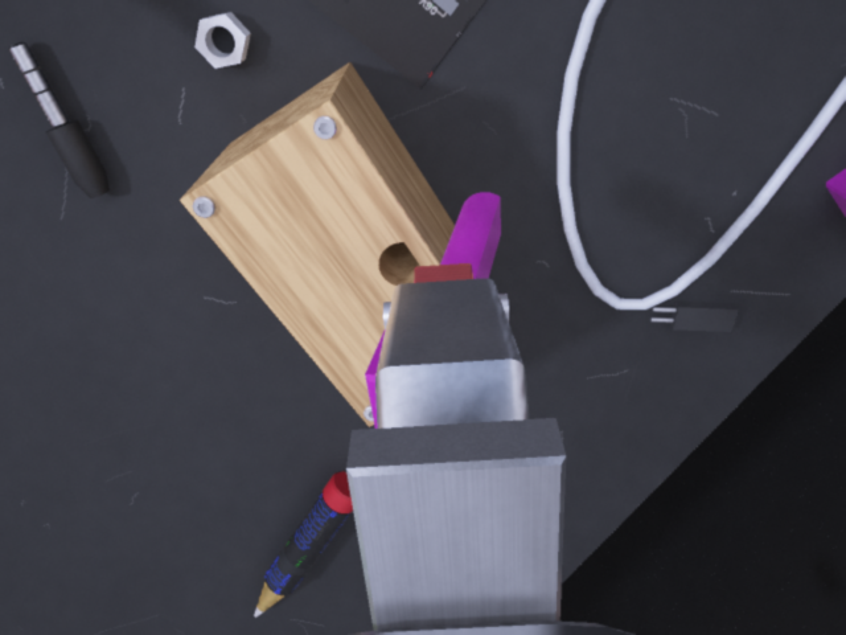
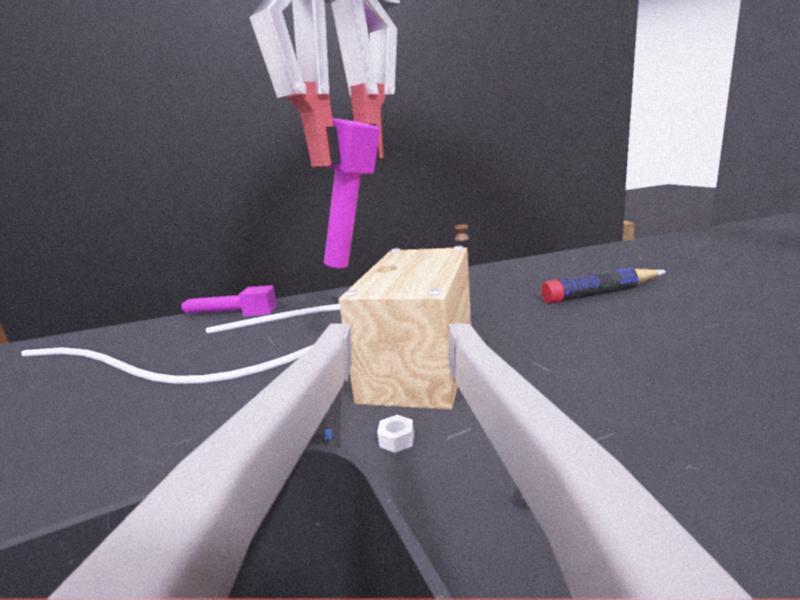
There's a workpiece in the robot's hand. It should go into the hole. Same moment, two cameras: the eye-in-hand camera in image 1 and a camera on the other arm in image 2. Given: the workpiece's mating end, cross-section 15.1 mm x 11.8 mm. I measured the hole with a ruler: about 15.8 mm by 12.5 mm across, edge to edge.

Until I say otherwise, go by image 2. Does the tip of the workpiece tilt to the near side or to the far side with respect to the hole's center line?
far side
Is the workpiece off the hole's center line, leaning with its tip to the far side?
yes
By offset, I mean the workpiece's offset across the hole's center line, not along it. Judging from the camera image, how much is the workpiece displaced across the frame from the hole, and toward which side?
30.8 mm toward the left
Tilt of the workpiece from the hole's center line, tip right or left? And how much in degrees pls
15° left
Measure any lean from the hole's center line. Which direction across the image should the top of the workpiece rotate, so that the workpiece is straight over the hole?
Left
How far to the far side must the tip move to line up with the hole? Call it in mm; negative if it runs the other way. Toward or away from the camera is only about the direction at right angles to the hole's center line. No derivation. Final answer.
-8.8
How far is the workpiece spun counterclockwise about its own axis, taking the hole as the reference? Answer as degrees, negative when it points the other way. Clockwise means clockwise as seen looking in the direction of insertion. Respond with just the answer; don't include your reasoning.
-28
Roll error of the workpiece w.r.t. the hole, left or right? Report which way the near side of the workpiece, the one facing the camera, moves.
left
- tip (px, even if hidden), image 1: [486, 213]
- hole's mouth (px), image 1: [402, 264]
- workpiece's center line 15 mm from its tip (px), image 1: [478, 239]
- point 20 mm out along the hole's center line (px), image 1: [401, 293]
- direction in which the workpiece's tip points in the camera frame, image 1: [0.23, -0.61, 0.76]
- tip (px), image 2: [335, 264]
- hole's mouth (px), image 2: [385, 269]
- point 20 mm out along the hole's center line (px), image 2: [381, 238]
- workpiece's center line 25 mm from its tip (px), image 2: [340, 226]
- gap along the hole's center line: 4.7 mm
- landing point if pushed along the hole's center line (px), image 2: [337, 271]
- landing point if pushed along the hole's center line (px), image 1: [485, 207]
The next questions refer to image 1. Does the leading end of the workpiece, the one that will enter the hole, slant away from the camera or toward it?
toward
